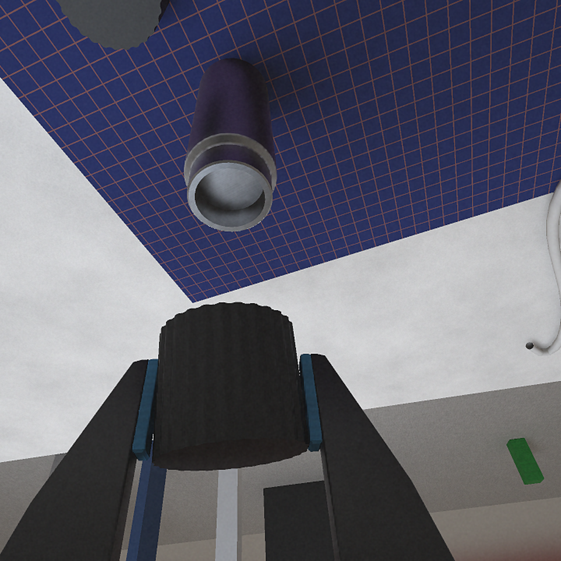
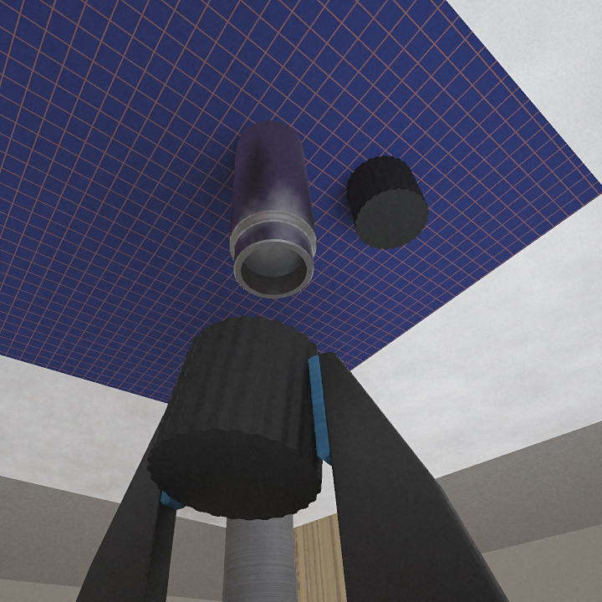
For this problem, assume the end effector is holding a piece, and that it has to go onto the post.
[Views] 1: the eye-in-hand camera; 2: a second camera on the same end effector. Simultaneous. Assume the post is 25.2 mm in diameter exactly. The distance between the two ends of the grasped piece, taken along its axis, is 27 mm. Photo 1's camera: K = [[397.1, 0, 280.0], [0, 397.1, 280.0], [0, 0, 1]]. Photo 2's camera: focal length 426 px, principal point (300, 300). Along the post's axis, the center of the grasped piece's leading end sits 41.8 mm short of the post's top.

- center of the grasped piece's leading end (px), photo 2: (256, 367)
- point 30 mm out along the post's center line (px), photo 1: (227, 271)
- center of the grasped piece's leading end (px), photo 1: (228, 335)
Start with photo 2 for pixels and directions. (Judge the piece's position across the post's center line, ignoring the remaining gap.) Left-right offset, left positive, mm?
5.0 mm
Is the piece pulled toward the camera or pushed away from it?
pulled
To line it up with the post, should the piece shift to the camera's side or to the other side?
the other side
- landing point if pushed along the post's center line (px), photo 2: (257, 250)
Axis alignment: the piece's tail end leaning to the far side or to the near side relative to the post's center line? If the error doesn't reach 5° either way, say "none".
near side
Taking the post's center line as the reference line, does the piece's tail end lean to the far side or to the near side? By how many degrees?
near side, 7.3°
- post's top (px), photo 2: (274, 271)
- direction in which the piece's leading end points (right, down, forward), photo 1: [-0.11, -0.83, 0.54]
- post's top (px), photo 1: (230, 199)
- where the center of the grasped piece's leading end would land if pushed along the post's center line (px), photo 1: (231, 226)
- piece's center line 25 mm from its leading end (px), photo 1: (232, 444)
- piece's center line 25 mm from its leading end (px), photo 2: (236, 468)
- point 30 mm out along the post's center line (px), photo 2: (276, 348)
